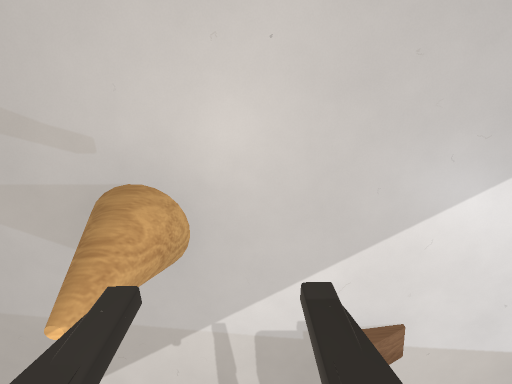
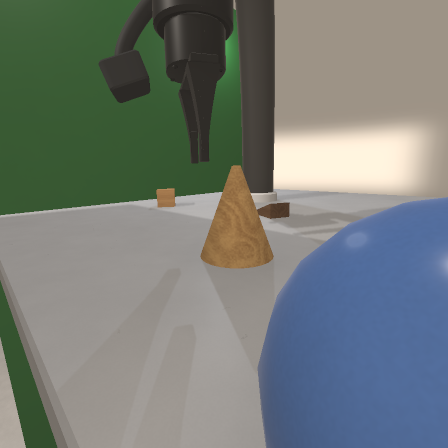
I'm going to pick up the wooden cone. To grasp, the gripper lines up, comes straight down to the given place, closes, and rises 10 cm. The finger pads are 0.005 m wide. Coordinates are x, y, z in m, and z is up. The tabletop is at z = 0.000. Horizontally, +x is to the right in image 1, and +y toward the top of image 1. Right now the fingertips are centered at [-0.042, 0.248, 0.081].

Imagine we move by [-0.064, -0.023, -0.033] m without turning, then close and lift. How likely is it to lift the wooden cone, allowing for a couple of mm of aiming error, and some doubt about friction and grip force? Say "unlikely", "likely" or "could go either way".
likely

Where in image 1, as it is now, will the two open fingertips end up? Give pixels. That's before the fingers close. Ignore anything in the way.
[44, 283] and [153, 281]

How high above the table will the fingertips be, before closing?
0.048 m
